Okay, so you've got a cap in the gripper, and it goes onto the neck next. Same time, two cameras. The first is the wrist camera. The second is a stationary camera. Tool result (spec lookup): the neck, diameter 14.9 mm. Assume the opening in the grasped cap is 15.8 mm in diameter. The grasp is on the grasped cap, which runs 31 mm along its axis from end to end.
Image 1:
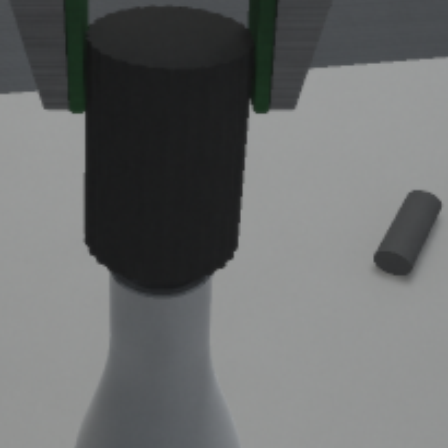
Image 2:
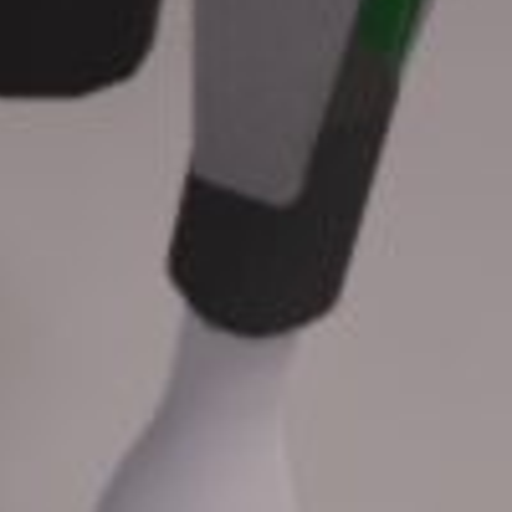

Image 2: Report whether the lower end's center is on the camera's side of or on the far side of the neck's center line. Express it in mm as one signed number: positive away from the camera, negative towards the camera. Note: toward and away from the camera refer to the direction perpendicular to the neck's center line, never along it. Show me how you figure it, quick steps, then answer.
Image 2: lower end at (252,276), neck at (244,303)
Image 1: lower end at (161,236), neck at (160,262)
Let g be the gap along the axis, d the offset away from image 2's camera, and s the offset to the right in image 2
s ≈ 0.2 mm
In image 2 it looks 3.5 mm out along the axis: 0.82 g + 0.57 d = 3.5
In image 1 it looks 0.0 mm across the axis (right is positive): -0.94 d - 0.33 s = 0.0
Solving: g = 4.3 mm, d = -0.1 mm
Answer: -0.1

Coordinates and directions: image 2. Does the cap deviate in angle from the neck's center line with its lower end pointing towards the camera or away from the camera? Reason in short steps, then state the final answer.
If it were straight, the cap would be seen about 56° from end-on
It's seen about 54° from end-on
Its top leans 56 - 54 = 2° towards the camera, so its lower end points away from the camera
Answer: Away
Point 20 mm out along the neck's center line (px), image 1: (162,141)
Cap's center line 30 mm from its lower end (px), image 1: (170,40)
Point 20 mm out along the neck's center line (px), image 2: (274,171)
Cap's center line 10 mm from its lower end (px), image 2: (269,212)
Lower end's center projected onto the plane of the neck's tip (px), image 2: (246,303)
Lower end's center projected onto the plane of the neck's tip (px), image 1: (160,260)
